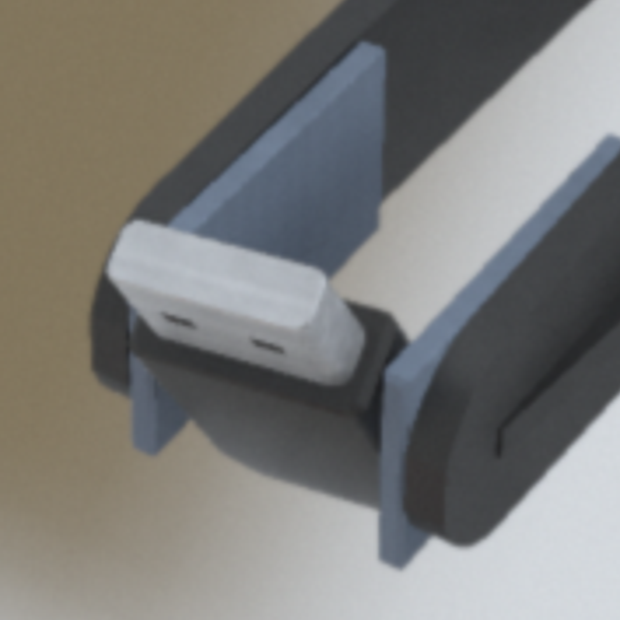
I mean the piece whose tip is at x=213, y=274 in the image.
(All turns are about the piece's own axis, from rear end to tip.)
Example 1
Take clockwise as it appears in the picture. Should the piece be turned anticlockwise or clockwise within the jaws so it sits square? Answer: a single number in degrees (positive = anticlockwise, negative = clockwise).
-7
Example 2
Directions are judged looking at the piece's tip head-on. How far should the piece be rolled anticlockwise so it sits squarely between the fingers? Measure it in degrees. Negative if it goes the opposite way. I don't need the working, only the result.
-7
